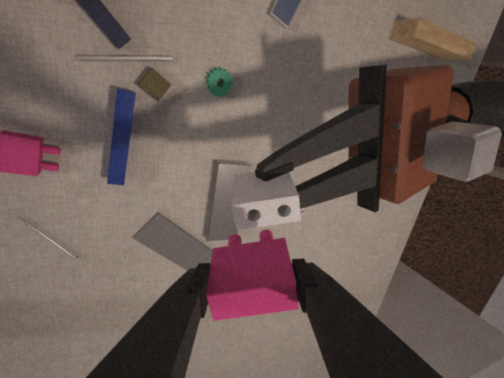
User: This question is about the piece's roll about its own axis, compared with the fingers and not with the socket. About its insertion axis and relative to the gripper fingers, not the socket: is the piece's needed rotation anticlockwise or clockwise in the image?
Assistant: clockwise
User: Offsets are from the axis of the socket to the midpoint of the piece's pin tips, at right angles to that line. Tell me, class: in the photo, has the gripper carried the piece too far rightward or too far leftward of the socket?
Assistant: It has carried it too far leftward.
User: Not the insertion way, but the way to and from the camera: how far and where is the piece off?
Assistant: 8 mm too far from the camera
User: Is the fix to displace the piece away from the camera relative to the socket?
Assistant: No
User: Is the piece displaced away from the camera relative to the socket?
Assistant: Yes
